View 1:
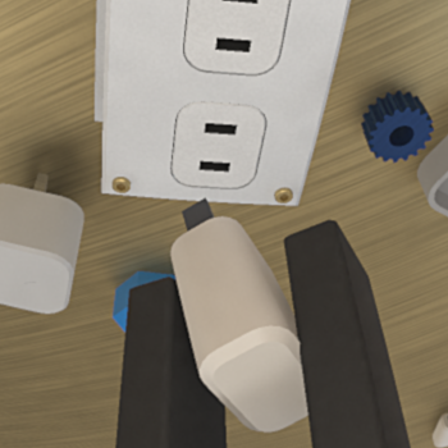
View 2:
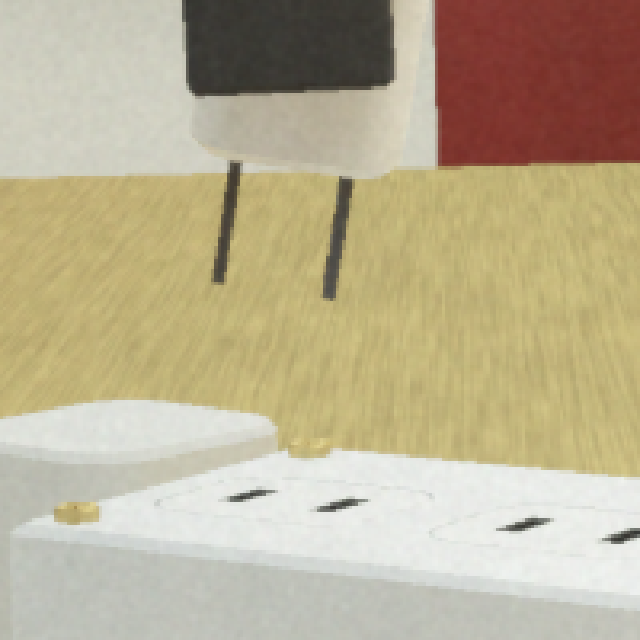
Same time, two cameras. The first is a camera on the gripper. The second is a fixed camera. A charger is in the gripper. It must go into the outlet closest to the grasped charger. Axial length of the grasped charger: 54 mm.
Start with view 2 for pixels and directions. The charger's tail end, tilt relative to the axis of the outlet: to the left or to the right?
right
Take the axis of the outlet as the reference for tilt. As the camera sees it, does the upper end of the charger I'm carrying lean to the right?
Yes
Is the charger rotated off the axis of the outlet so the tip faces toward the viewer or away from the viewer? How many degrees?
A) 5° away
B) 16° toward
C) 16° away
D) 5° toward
C
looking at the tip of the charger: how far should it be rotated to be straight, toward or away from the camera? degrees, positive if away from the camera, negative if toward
-16°
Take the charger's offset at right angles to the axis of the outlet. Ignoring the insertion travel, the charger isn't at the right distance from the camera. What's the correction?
Bring it closer to the camera.
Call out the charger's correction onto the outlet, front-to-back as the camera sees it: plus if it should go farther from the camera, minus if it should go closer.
-4 mm
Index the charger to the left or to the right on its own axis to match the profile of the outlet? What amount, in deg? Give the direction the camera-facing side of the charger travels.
left, 34°
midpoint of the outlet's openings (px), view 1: [217, 148]
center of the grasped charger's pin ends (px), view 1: [208, 225]
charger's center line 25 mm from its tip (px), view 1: [231, 287]
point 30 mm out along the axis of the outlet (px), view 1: [222, 232]
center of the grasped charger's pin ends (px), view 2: [274, 282]
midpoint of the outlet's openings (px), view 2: [294, 500]
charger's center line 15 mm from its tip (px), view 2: [292, 161]
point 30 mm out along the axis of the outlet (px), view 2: [286, 238]
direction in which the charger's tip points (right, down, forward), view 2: [-0.14, 0.93, 0.33]
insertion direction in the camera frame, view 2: [0.03, 1.00, 0.06]
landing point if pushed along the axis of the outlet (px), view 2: [280, 493]
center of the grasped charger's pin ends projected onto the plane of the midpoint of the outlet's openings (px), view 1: [206, 158]
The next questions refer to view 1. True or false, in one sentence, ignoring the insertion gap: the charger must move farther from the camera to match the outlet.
False, it must not move farther from the camera.
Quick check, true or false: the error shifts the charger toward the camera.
False
